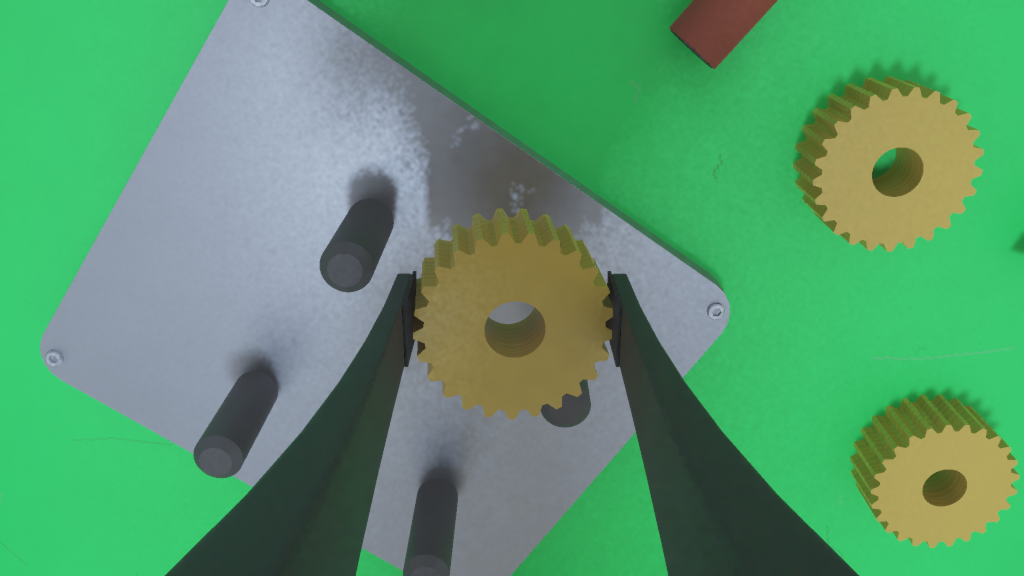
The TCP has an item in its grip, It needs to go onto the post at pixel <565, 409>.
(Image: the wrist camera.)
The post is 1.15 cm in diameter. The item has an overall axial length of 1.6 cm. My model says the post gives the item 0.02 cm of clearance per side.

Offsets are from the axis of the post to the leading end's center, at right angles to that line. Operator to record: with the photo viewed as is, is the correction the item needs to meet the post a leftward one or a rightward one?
Rightward

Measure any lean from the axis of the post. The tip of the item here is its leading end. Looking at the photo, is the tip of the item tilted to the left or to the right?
To the left.

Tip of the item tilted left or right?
Left

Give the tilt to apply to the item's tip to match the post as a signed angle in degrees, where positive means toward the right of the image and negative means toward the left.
+5°

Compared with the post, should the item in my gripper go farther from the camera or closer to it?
It should go farther from the camera.
